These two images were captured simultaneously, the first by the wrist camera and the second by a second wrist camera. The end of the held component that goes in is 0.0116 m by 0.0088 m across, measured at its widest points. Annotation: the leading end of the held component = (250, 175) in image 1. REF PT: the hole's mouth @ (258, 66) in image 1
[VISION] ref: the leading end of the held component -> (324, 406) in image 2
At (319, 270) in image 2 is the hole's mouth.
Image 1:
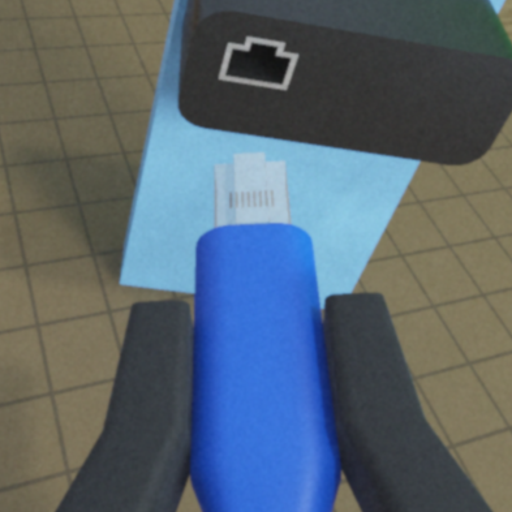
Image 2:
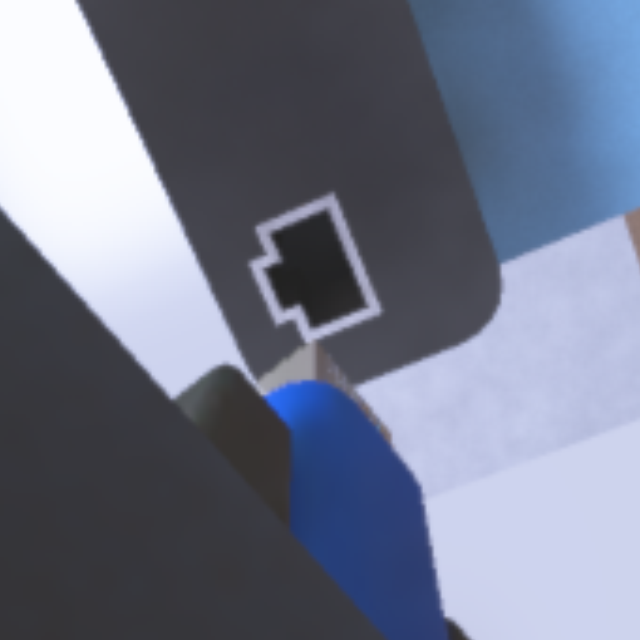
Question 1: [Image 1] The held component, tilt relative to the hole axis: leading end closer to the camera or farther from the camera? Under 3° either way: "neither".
neither
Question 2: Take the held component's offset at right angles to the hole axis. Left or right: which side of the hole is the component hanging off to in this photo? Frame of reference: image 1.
left
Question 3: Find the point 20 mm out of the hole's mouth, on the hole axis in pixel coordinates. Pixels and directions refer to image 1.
(262, 135)
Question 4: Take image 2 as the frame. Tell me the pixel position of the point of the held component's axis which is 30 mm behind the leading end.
(330, 563)
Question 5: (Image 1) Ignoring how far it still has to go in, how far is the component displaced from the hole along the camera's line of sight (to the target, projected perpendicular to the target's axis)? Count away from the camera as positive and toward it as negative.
-2 mm
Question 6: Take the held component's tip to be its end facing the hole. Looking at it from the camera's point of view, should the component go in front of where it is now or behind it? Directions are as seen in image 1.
behind
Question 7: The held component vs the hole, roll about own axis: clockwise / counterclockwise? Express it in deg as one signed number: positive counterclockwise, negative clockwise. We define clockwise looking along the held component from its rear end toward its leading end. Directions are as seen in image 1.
15
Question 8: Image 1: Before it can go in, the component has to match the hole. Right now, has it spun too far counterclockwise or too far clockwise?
counterclockwise
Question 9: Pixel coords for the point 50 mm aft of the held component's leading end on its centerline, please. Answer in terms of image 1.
(266, 489)
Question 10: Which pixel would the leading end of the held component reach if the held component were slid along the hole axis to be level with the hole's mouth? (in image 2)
(320, 299)
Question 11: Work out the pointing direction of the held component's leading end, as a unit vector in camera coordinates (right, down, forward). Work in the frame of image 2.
[0.00, -0.53, 0.85]
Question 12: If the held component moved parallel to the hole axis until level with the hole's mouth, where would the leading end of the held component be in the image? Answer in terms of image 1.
(244, 60)
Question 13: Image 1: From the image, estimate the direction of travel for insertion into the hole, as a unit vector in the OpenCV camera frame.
[0.00, -0.63, 0.78]
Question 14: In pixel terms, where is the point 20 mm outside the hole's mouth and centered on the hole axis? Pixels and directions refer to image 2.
(321, 330)
